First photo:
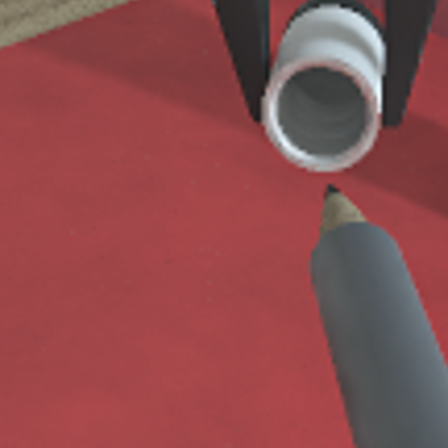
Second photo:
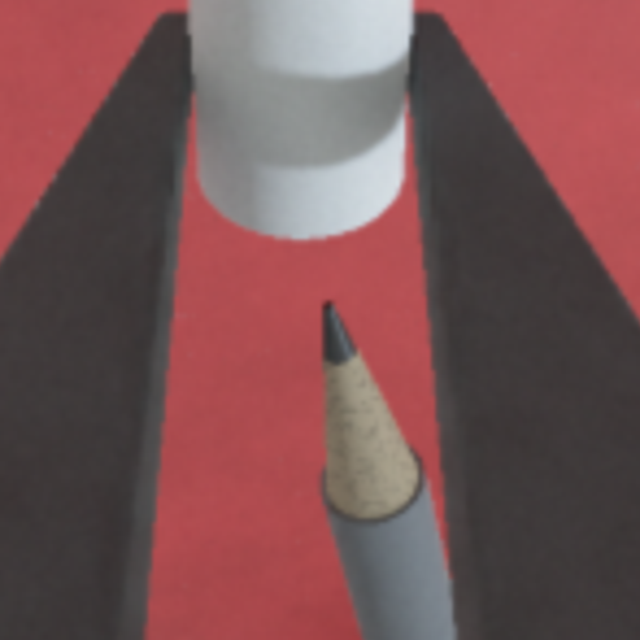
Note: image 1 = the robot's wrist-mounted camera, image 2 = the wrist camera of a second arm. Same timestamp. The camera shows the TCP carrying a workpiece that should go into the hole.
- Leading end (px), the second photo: (327,305)
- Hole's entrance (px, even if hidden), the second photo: (300,167)
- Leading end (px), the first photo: (329,187)
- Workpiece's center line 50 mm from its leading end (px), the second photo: (396,576)
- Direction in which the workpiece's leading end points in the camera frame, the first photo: [-0.19, -0.56, 0.81]
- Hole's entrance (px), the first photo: (321,114)
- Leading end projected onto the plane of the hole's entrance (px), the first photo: (339,133)
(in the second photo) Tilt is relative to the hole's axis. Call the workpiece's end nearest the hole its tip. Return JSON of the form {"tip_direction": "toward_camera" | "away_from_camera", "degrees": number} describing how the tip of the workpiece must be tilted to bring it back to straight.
{"tip_direction": "toward_camera", "degrees": 2}
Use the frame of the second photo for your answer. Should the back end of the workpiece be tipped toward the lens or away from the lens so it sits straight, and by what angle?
Away from the lens, 2°
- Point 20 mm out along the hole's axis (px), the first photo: (312,159)
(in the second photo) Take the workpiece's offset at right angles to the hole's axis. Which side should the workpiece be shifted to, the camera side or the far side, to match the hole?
The camera side, 3.3 mm.
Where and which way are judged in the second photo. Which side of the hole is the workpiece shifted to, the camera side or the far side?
The far side, 3.3 mm.
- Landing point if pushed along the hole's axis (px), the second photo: (330,146)
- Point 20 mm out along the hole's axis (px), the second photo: (300,306)
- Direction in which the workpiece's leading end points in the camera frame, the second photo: [-0.19, -0.83, -0.53]
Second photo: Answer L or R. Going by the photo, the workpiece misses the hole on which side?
R
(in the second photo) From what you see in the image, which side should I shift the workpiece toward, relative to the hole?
The left
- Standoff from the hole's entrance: 23.3 mm
